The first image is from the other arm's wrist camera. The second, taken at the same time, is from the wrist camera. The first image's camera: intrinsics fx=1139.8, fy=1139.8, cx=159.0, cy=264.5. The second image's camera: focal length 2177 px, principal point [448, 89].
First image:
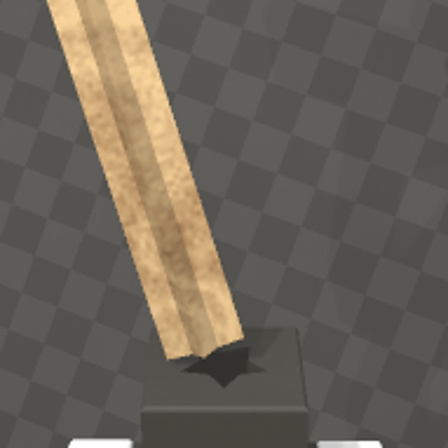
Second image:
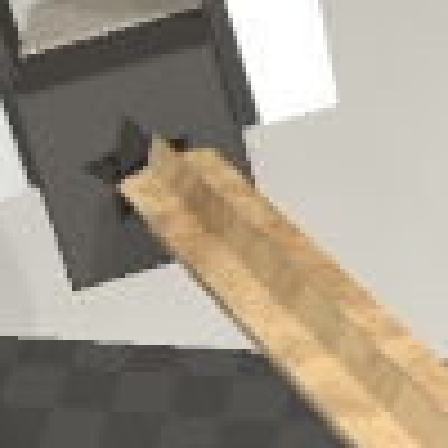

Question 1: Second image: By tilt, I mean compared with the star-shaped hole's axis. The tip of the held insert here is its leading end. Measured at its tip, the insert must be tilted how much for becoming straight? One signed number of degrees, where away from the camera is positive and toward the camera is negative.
+9°
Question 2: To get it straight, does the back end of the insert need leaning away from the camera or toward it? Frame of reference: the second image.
Toward the camera
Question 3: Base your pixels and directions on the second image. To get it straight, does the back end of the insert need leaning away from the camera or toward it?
Toward the camera
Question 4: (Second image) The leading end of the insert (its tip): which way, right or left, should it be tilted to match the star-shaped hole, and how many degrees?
Right, 20°
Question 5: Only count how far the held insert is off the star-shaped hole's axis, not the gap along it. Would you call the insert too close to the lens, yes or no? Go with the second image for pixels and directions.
No
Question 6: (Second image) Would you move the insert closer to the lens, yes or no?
Yes
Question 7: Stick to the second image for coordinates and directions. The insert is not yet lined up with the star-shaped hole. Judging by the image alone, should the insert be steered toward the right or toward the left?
Toward the left
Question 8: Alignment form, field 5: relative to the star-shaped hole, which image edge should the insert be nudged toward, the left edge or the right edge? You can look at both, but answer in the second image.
Left edge
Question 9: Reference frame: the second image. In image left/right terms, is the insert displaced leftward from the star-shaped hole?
No
